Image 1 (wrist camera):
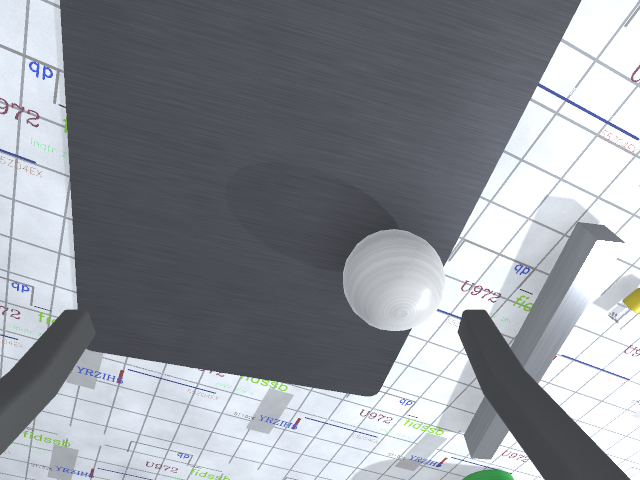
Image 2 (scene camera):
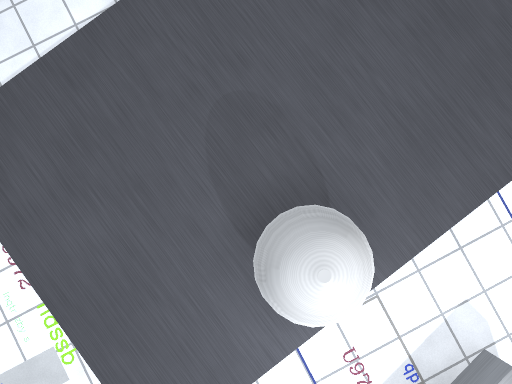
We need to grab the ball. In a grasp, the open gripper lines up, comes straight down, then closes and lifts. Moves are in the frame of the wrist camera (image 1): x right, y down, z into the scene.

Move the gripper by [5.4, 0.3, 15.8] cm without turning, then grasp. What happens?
It's held firmly, and lifts cleanly.
